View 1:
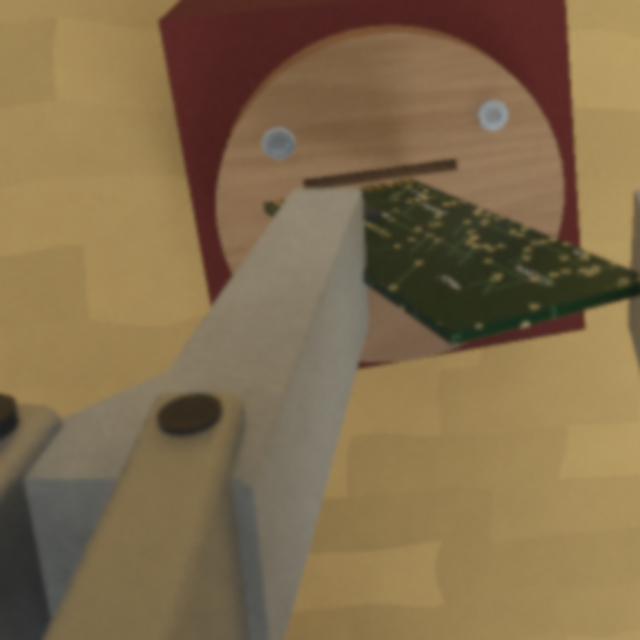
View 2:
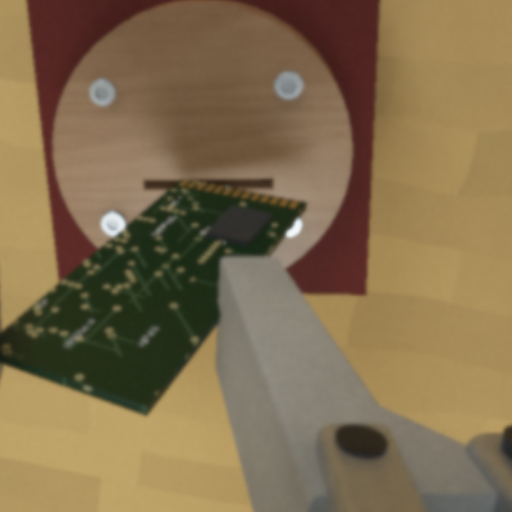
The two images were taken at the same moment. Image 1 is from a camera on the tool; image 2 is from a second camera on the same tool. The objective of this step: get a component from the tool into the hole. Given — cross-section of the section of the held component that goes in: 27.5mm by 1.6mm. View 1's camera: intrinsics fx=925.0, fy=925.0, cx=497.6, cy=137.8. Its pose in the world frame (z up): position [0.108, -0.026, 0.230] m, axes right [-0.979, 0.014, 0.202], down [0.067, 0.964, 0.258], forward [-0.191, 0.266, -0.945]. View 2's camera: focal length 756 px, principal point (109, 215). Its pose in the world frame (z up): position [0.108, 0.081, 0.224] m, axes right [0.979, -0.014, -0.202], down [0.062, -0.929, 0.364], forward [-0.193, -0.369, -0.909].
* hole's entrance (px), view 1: (381, 175)
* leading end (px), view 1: (340, 194)
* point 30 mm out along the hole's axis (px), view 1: (397, 233)
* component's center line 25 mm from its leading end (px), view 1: (399, 225)
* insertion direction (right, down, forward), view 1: [-0.20, -0.26, 0.94]
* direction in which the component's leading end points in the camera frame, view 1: [-0.50, -0.14, 0.85]
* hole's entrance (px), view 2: (207, 184)
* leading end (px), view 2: (242, 192)
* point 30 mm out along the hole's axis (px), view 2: (193, 238)
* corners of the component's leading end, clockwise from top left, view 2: (182, 177), (307, 201), (306, 208), (182, 184)
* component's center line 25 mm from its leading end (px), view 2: (191, 244)
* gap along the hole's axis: 0.64 cm
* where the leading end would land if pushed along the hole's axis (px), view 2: (243, 182)
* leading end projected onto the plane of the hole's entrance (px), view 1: (338, 183)
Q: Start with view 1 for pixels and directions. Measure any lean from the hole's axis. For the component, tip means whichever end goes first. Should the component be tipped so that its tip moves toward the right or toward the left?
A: Its tip should move toward the right.
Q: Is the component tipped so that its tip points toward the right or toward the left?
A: Its tip points toward the left.
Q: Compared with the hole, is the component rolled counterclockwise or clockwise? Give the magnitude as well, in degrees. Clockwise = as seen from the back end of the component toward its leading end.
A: 4° clockwise
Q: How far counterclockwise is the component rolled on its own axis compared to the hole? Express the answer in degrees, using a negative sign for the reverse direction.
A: -4
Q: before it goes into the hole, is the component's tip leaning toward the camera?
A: no
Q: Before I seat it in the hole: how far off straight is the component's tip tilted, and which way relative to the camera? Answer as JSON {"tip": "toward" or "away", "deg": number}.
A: {"tip": "away", "deg": 2}
